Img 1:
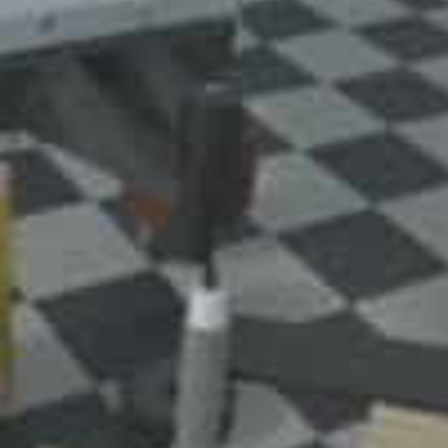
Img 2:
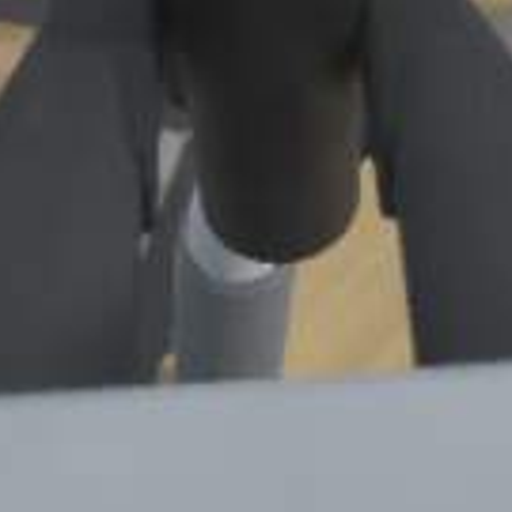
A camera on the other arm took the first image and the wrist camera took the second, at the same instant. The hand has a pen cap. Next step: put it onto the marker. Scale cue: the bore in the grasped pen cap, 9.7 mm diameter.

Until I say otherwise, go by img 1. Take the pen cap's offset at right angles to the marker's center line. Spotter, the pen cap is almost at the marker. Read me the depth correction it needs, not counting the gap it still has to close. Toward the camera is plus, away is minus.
+1.4 mm
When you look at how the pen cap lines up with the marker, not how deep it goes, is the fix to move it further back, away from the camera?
No
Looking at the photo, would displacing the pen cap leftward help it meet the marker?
No
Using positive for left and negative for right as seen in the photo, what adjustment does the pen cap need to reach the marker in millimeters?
-5.7 mm
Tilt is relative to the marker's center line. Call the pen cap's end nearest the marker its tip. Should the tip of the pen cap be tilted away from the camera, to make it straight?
Yes
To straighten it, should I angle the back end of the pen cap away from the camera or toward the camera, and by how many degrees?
Toward the camera, 4 degrees
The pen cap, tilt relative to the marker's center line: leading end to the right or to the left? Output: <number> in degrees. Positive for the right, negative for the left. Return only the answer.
-4
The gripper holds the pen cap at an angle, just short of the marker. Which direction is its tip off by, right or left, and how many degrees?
Left, 4 degrees
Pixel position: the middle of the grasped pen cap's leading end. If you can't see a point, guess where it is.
(187,255)
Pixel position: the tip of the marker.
(211,265)
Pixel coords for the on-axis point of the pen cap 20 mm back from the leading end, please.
(199,178)
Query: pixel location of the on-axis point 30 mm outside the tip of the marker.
(220,149)
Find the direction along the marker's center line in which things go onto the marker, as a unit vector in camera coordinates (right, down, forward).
[-0.05, 0.91, 0.41]
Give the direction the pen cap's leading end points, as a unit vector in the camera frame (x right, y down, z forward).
[-0.12, 0.93, 0.35]
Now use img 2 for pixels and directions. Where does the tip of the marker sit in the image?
(245,141)
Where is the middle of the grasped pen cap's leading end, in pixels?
(280,192)
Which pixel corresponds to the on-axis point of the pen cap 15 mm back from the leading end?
(272,83)
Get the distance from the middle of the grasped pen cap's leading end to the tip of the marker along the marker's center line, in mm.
1.3
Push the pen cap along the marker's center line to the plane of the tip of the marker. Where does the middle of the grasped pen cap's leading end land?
(279,201)
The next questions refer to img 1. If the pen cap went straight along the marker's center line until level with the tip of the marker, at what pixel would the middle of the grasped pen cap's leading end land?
(187,260)
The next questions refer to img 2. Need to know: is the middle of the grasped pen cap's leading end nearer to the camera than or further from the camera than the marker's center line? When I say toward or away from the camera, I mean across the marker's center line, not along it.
nearer
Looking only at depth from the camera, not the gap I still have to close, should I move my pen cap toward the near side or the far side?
Toward the far side.
